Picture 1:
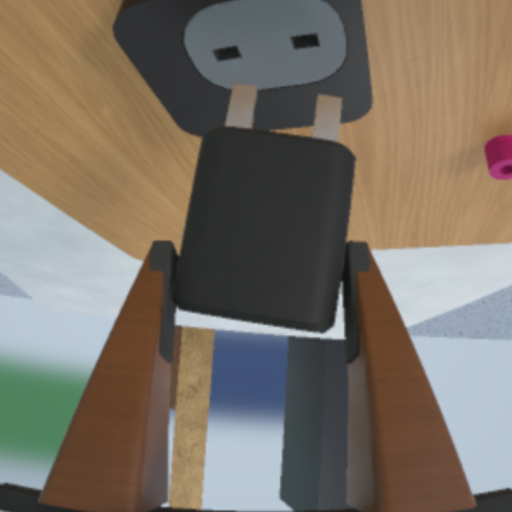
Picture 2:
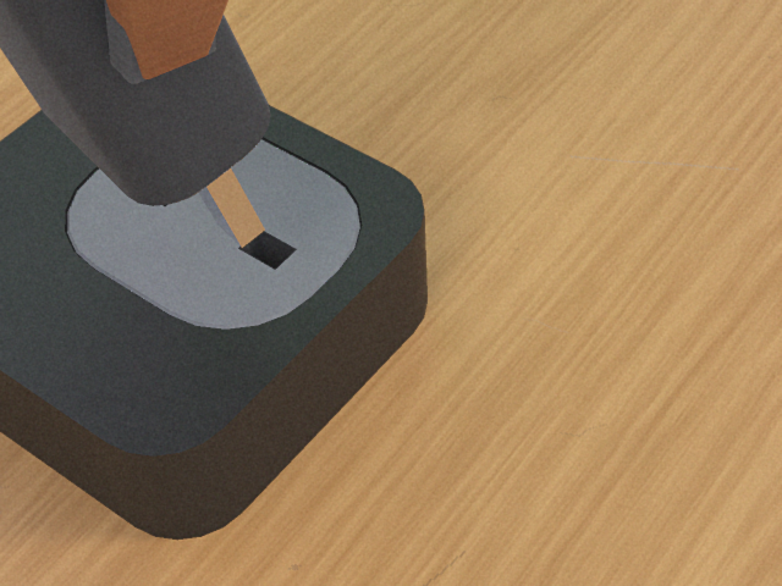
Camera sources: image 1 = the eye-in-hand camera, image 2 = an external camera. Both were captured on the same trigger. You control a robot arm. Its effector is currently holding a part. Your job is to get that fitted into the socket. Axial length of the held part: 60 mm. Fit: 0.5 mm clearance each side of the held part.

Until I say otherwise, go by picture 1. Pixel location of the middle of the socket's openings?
x=265, y=47
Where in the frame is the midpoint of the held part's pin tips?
x=287, y=91
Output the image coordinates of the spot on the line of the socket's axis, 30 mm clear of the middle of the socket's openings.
x=260, y=133
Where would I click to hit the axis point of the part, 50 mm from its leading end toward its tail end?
x=258, y=281
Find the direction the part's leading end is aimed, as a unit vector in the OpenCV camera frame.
[0.16, -0.98, 0.11]
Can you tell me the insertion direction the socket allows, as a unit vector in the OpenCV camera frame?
[0.06, -0.94, 0.33]
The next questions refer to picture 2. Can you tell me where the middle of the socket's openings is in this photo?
x=212, y=217
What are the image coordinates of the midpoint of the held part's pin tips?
x=201, y=191
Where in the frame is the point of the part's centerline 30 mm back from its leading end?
x=110, y=37
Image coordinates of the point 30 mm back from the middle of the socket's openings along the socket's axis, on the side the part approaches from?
x=182, y=64
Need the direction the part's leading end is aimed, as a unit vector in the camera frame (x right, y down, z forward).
[0.28, 0.59, 0.76]
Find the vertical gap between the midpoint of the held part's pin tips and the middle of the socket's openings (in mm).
13 mm
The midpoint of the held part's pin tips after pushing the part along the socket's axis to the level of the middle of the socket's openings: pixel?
x=213, y=253
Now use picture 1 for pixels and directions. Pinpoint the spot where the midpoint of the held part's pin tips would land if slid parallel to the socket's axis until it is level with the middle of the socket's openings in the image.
x=288, y=57
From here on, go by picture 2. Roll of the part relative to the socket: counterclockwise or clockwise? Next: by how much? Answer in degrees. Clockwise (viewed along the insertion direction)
Clockwise, 15 degrees
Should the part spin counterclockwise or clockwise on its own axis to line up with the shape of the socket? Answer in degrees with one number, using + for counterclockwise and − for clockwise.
15
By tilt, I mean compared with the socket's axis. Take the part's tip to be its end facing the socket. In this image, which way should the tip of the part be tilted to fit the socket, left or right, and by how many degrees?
Left, 14 degrees
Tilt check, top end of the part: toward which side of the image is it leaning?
Left
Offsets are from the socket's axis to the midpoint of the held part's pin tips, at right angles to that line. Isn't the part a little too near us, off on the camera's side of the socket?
Yes
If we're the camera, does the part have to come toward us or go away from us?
away from us
